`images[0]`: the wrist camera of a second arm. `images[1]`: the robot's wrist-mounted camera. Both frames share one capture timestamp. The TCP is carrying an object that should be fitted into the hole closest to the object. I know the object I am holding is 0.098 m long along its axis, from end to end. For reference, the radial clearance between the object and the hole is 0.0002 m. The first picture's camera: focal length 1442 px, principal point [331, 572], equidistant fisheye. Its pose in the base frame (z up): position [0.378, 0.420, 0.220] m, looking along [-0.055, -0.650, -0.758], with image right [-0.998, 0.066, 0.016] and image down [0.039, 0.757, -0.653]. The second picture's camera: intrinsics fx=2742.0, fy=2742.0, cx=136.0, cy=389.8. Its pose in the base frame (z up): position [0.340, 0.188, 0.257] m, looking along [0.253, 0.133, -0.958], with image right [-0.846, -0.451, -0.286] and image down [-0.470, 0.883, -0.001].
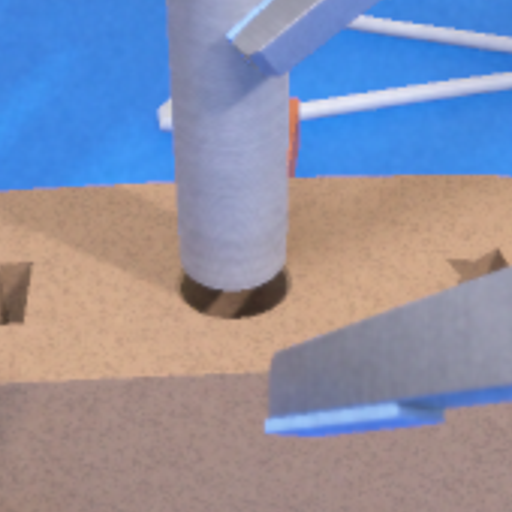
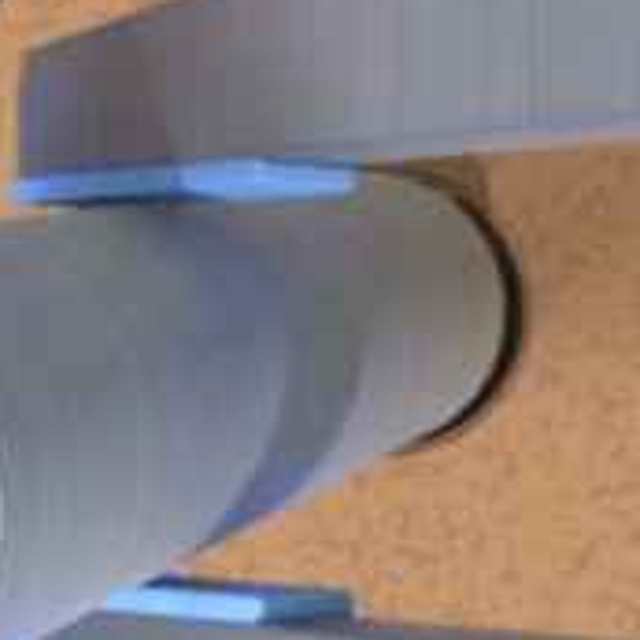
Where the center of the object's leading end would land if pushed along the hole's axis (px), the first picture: [234, 282]

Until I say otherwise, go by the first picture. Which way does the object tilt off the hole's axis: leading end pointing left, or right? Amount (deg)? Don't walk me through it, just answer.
Left, 1°

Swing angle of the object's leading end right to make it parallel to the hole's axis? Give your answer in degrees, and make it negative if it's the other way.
1
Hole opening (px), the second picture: [388, 311]
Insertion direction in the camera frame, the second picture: [0.29, 0.00, 0.96]
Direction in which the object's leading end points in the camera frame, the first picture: [-0.03, 0.56, 0.83]
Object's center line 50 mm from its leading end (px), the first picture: [229, 33]
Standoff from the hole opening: 7 mm
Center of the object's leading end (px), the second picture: [370, 308]
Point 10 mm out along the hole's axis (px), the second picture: [361, 307]
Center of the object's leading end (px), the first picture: [233, 253]

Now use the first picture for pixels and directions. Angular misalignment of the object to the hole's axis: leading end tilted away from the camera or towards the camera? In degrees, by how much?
Away, 7°
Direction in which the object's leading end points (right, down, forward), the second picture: [0.33, -0.11, 0.94]
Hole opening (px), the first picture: [234, 282]

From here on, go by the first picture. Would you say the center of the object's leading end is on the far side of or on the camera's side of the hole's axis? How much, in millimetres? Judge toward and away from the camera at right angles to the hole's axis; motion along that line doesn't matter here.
0 mm
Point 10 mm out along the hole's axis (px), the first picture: [232, 240]
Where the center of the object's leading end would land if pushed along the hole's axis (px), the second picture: [388, 311]
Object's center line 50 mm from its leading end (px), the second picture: [153, 378]
